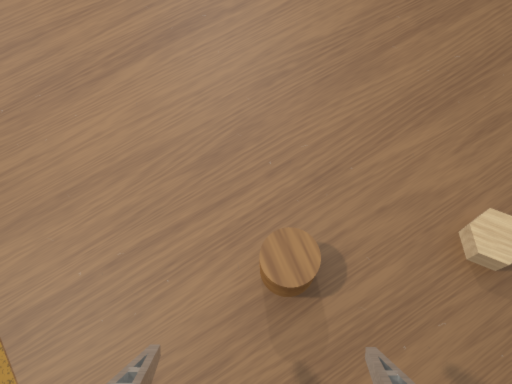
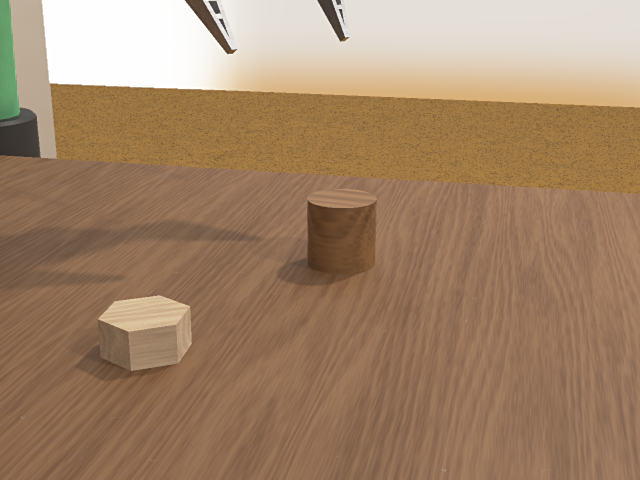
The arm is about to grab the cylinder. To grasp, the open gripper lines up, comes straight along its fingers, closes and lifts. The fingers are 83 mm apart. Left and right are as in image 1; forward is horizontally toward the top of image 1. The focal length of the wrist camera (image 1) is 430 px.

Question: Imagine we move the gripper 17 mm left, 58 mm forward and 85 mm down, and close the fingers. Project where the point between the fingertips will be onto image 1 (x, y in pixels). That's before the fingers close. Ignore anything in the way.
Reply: (235, 260)

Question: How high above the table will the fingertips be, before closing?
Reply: 28 mm

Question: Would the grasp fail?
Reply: Yes.
